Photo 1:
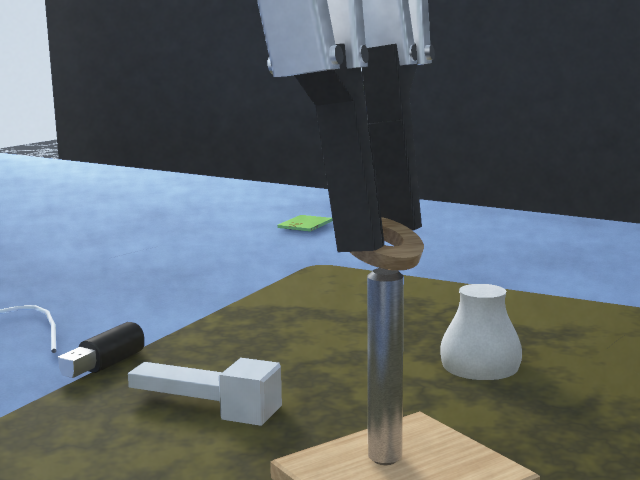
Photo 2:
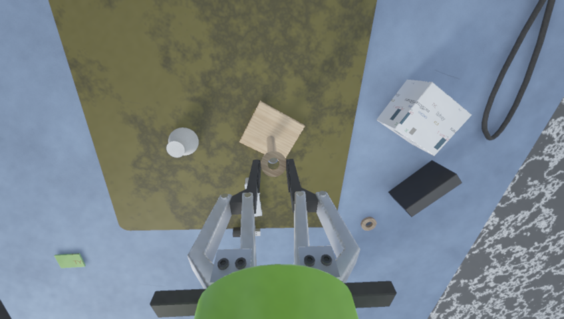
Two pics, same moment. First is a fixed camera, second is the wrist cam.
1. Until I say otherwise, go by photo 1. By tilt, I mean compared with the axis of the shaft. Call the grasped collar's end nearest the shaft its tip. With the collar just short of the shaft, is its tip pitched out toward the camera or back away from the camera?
Back away from the camera
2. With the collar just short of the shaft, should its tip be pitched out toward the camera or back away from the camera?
Out toward the camera
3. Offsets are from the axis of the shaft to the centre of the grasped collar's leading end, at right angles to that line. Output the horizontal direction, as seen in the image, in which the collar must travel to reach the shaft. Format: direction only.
right
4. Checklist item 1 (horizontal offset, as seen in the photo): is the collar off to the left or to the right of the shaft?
Left
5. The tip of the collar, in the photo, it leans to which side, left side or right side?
left
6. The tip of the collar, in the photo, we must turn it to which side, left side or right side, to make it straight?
right
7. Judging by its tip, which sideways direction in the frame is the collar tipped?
Left
